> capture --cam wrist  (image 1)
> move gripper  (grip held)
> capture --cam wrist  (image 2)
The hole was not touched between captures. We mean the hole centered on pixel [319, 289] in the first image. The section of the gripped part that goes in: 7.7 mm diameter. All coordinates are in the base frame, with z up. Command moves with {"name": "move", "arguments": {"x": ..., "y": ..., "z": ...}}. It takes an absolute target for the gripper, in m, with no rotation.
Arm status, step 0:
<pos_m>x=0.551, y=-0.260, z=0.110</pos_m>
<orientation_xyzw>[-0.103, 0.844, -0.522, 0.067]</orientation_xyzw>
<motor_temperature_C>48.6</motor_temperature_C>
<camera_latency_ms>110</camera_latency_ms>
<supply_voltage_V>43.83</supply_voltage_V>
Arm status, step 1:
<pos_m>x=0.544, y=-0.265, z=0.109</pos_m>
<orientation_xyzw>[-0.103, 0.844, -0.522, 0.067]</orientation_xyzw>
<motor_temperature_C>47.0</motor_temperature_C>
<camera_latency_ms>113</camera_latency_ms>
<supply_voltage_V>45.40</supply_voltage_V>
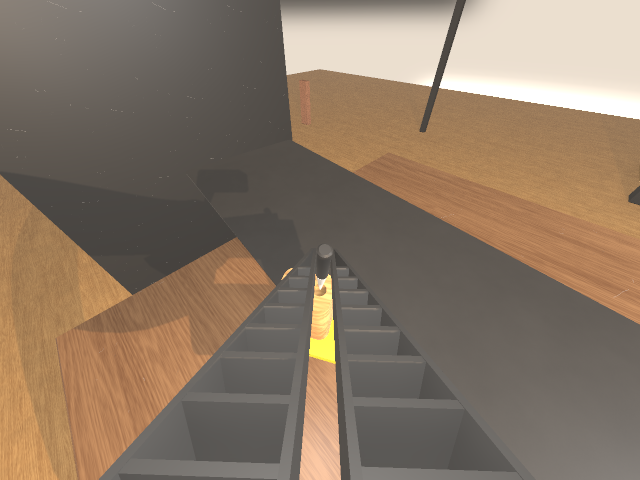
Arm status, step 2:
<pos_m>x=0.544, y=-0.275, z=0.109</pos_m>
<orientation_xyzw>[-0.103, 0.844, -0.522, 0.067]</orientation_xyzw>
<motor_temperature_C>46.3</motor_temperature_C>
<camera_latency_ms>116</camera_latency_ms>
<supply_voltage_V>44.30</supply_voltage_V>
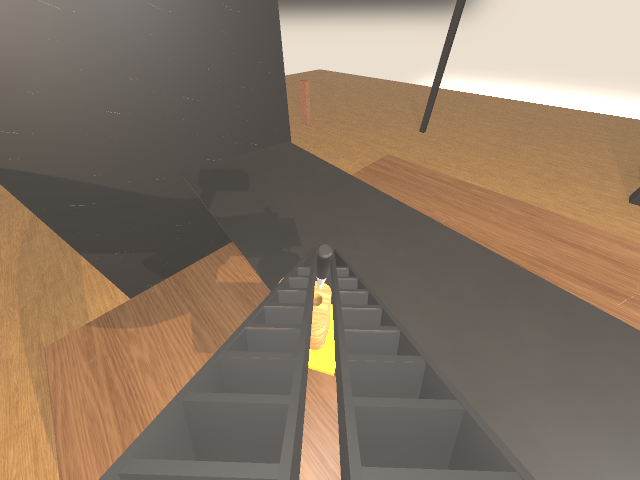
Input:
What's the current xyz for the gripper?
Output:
x=0.544, y=-0.275, z=0.109

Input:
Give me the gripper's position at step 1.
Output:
x=0.544, y=-0.265, z=0.109

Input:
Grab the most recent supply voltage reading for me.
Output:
44.30 V
